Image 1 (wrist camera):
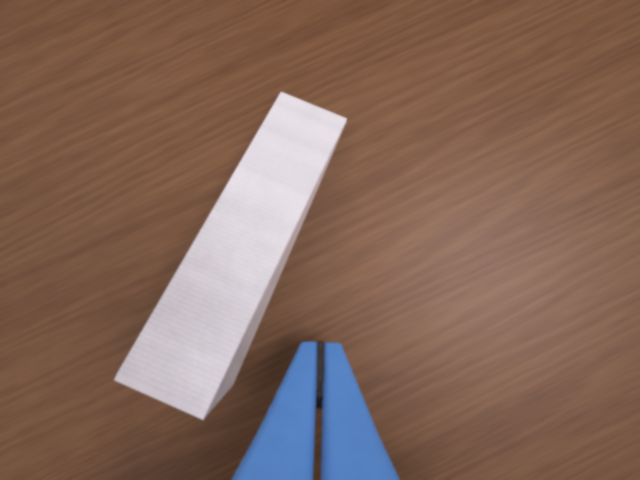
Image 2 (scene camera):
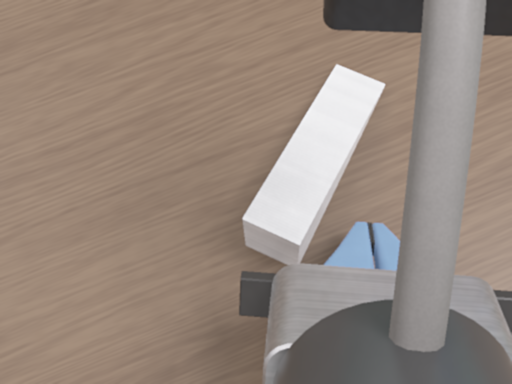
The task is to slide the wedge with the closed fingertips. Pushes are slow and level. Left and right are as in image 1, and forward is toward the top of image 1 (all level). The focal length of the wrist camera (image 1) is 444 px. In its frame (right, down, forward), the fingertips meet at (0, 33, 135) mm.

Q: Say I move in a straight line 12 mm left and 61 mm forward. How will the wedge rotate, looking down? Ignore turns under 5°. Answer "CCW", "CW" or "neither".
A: CCW
